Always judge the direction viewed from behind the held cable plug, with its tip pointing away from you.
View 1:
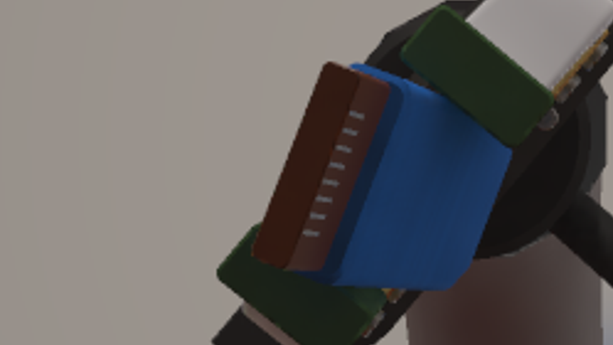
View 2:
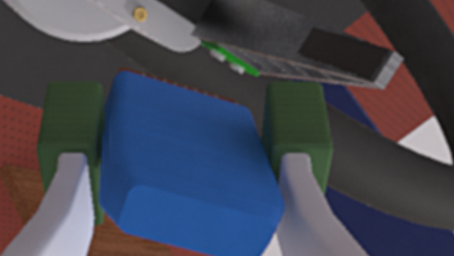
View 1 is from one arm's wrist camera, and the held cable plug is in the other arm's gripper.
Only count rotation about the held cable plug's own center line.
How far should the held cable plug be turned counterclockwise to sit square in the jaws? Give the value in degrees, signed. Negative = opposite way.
+19
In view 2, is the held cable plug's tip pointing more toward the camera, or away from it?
Away
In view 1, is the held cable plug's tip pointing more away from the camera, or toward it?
Toward
